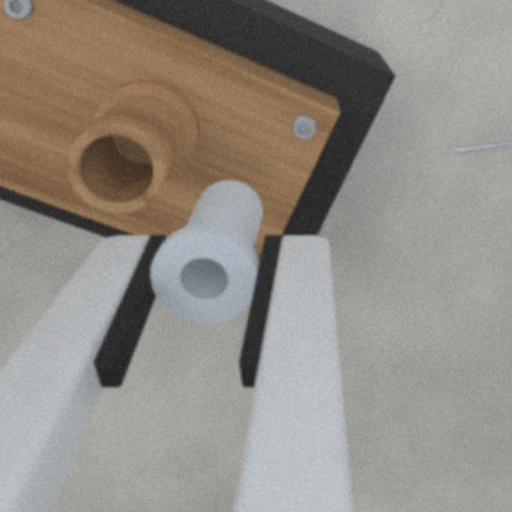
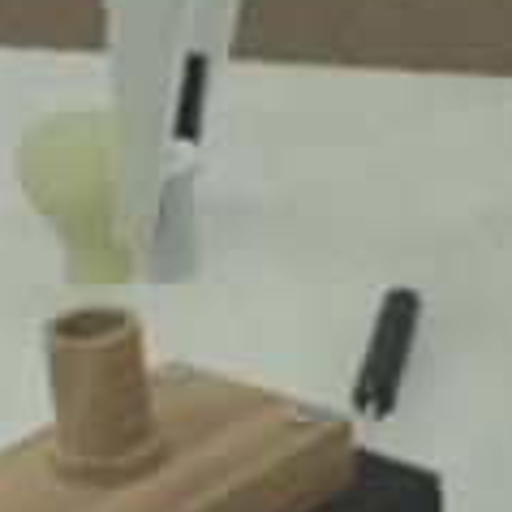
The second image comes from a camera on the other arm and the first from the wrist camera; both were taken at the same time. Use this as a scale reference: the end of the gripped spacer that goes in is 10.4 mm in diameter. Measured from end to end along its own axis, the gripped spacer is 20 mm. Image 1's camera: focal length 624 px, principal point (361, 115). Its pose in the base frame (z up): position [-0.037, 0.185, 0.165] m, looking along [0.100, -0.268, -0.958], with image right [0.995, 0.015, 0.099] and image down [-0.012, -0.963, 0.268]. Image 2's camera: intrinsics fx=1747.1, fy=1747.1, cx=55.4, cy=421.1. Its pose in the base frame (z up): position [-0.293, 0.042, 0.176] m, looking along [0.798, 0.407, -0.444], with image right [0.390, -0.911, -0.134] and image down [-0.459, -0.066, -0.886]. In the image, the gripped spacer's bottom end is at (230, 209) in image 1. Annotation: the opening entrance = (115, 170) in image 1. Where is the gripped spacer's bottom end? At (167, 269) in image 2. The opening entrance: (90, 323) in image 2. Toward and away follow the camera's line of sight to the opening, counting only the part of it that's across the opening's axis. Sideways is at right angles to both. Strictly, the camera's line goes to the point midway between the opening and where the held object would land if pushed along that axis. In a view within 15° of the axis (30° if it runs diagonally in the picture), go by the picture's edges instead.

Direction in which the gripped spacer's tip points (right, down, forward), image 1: [-0.02, -0.32, 0.95]
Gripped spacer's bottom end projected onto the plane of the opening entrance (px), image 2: (168, 279)
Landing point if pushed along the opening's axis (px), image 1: (231, 205)
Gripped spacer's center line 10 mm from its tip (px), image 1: (218, 241)

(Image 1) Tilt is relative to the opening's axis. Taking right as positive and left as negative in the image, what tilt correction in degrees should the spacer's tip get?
-2°

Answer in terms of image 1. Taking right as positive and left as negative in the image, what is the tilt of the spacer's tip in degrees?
2°
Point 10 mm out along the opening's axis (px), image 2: (82, 263)
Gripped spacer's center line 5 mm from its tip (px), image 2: (164, 241)

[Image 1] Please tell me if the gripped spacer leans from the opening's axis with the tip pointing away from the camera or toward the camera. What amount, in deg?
5 deg toward

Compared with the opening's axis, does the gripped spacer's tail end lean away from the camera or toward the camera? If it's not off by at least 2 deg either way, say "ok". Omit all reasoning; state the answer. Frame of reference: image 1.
Away
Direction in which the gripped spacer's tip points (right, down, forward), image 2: [0.11, 0.84, 0.53]
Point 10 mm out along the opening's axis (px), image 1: (96, 195)
